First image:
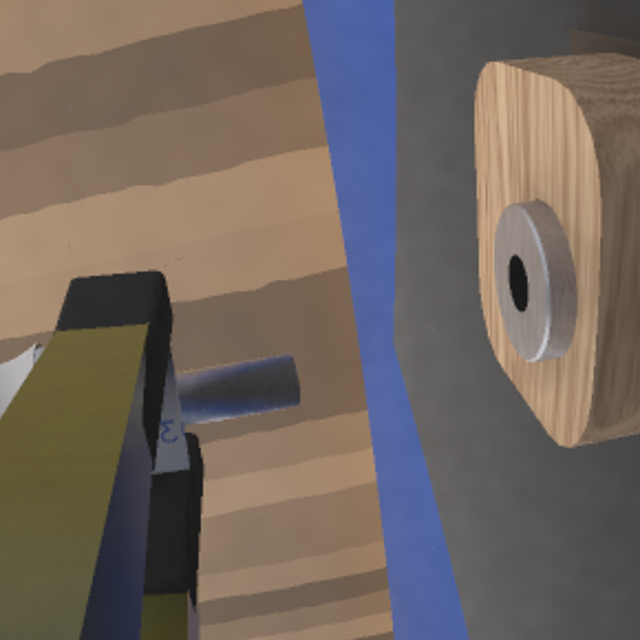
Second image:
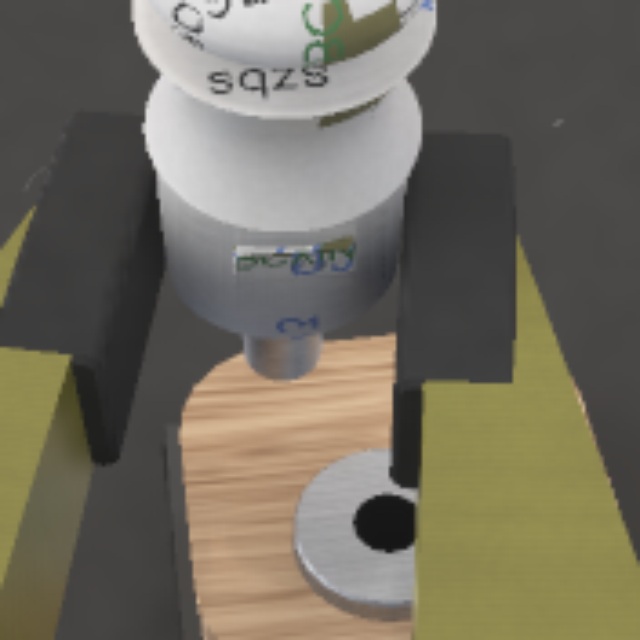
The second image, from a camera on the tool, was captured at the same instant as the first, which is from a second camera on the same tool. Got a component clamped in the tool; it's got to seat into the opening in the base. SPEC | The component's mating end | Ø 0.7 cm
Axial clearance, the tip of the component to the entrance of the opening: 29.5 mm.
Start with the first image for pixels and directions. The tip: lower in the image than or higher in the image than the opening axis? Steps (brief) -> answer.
Tip at (294, 379), opening at (518, 283)
Gap along the axis ≈ 29.5 mm
Pushed straight in, it lands at (511, 349)
Its miss has a component of 63.7 px down in the image
Scale that way ≈ 7.65 px/mm
Offset = 63.7 / 7.65 = 8.3 mm
=> lower
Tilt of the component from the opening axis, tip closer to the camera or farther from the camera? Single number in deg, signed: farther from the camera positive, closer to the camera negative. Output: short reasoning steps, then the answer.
If it were straight, the component would be seen about 88° from end-on
It's seen about 81° from end-on
Its back end leans 88 - 81 = 7° closer to the camera, so its tip points farther from the camera
=> 7
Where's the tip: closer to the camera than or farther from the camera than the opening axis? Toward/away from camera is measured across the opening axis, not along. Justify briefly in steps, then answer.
The first image: tip at (294, 379), opening at (518, 283)
The second image: tip at (282, 349), opening at (388, 523)
Let g be the gap along the axis, d the offset away from the first image's camera, and s the offset downward in the first image
s ≈ 8.3 mm
In the first image it looks 30.0 mm out along the axis: 0.95 g + 0.32 d - 0.01 s = 30.0
In the second image it looks -10.7 mm across the axis (right is positive): -0.64 d - 0.77 s = -10.7
Solving: g = 29.4 mm, d = 6.7 mm
=> farther
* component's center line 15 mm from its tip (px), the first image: (180, 399)
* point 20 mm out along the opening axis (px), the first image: (365, 304)
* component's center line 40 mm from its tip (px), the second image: (284, 44)
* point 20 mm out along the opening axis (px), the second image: (396, 418)
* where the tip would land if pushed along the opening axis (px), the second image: (288, 515)
